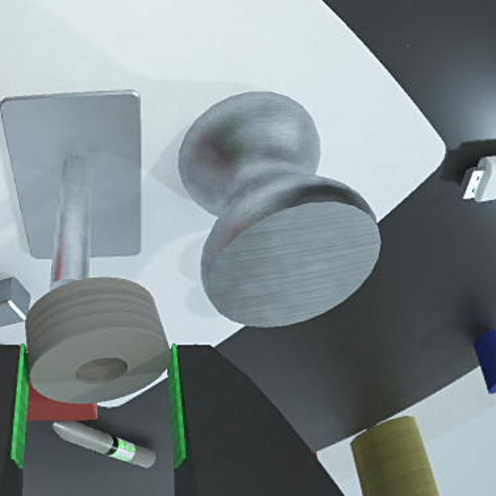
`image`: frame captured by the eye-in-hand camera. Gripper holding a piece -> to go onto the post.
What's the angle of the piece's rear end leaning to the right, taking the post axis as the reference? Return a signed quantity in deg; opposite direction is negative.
10

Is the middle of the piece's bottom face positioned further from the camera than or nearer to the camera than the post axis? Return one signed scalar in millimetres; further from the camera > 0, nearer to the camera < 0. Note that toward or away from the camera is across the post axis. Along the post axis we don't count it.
-4.7

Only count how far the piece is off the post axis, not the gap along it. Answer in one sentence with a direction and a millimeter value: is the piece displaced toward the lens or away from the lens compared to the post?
It is displaced 4.7 mm toward the lens.

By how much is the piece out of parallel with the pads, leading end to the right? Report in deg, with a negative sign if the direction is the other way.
-10
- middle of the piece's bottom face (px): [91, 319]
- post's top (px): [69, 291]
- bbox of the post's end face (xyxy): [49, 278, 88, 303]
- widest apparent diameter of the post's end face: 40 px
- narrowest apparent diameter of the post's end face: 25 px
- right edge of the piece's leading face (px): [154, 312]
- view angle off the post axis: 51°
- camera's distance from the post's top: 11.3 cm

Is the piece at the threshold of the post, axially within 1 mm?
no
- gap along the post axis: 11.4 mm
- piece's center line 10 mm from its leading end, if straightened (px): [90, 359]
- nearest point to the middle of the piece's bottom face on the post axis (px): [66, 330]
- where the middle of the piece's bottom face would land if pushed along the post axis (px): [91, 280]
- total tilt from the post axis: 10°
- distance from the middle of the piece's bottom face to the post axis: 7.0 mm
